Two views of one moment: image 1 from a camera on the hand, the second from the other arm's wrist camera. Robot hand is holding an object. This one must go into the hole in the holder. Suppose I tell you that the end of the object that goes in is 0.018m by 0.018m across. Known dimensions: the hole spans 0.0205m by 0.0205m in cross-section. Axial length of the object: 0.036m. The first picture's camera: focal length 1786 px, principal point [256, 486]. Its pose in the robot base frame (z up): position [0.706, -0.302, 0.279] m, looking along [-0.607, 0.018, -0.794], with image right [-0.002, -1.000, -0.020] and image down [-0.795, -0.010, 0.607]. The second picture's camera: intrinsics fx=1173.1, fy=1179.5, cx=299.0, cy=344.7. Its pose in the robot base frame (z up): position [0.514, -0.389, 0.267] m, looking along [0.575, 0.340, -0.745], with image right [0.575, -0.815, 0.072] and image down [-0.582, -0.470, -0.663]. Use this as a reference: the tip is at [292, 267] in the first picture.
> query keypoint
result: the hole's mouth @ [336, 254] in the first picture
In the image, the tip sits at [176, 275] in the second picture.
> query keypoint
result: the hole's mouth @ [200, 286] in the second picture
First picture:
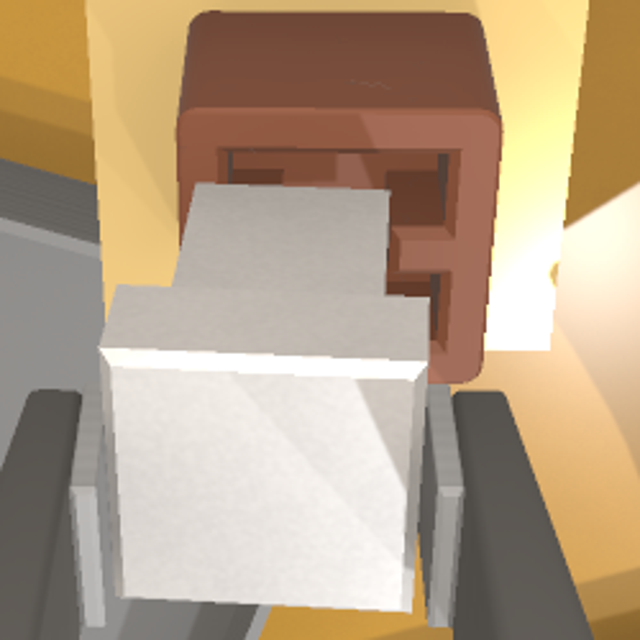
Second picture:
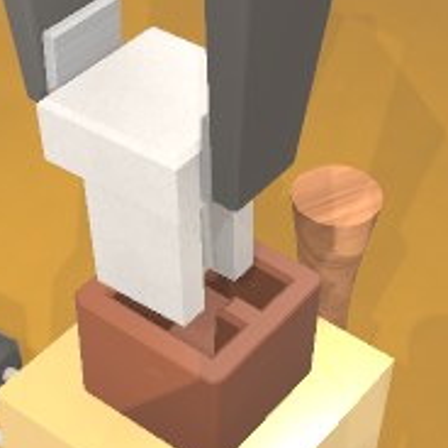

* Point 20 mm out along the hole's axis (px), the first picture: [339, 370]
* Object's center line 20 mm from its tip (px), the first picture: [276, 384]
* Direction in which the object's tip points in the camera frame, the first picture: [0.08, -0.60, 0.79]
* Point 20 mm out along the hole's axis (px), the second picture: [201, 192]
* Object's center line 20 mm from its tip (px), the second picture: [169, 177]
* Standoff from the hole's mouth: 1 mm
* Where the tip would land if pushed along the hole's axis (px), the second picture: [176, 278]
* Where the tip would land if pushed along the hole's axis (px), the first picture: [292, 263]
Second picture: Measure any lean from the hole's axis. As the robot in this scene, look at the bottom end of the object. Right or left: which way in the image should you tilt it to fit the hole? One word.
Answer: left
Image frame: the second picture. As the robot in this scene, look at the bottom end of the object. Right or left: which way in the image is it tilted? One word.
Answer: right
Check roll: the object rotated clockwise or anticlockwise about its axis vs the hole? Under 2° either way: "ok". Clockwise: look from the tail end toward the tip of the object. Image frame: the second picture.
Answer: ok
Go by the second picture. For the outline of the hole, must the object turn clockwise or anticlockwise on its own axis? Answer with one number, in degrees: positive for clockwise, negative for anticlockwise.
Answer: 0
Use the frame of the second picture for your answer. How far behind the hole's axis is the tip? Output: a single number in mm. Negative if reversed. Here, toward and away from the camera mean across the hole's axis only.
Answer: 2
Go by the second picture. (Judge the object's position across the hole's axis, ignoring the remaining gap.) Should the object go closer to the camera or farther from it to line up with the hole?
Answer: Closer
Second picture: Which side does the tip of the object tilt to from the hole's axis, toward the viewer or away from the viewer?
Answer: Toward
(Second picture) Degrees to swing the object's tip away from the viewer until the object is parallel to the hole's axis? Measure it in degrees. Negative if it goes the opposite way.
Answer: 2
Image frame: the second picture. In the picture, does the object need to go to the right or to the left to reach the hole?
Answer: It needs to go to the right.
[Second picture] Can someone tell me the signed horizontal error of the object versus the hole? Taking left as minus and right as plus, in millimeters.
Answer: -4 mm
